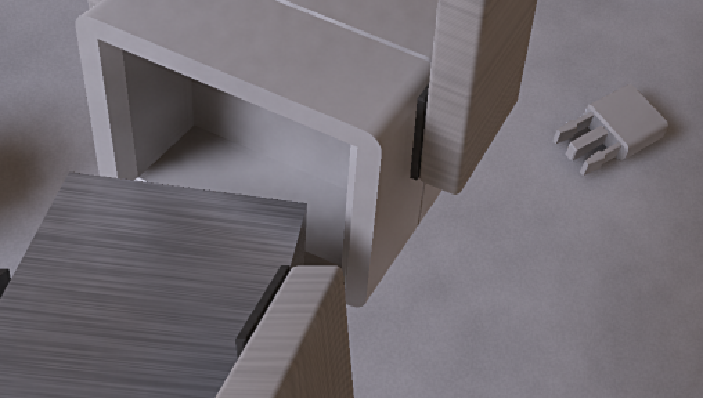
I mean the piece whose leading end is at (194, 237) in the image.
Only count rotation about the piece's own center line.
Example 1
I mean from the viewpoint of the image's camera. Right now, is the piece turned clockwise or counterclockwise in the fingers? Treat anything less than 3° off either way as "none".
clockwise
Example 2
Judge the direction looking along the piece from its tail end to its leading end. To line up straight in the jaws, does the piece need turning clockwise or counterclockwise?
counterclockwise
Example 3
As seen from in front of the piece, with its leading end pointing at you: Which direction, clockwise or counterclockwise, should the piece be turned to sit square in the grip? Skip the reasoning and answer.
clockwise
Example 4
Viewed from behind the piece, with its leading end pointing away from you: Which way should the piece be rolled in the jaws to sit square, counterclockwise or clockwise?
counterclockwise
